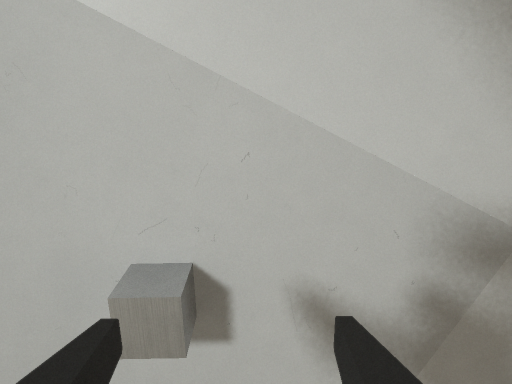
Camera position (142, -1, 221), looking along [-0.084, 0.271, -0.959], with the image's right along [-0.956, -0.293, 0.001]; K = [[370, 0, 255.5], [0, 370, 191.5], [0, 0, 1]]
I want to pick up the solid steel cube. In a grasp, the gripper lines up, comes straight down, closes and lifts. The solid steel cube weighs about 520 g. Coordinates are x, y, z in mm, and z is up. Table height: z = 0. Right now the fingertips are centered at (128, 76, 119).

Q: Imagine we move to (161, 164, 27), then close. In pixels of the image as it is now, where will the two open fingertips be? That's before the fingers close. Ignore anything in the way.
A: (92, 341) and (204, 340)

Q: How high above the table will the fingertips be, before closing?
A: 27 mm

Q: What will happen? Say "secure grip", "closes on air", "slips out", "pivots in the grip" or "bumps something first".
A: secure grip
